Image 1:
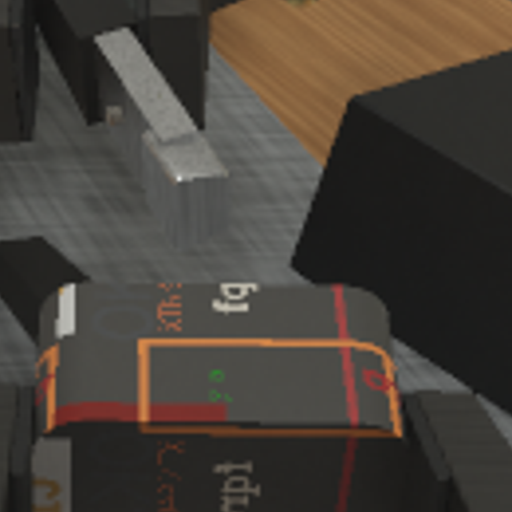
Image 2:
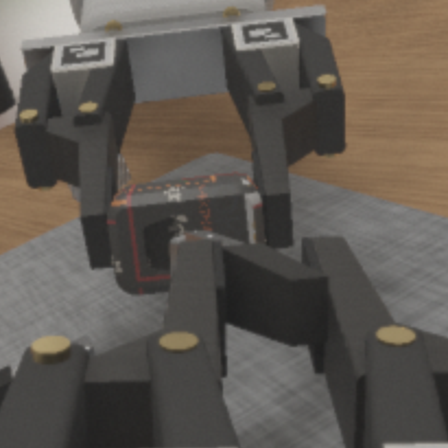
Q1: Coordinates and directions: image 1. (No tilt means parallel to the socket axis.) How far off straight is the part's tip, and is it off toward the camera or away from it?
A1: 2.8°, away from the camera

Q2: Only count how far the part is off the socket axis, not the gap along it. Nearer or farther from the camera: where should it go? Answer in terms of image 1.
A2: farther

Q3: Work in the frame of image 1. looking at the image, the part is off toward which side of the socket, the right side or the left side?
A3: the left side

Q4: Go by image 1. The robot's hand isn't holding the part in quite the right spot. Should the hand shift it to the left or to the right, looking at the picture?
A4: It should shift it to the right.

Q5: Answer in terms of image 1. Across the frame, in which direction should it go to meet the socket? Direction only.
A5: right

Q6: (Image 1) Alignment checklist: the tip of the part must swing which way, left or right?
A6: left

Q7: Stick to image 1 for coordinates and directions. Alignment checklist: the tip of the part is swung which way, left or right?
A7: right

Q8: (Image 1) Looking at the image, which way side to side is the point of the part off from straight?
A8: Right
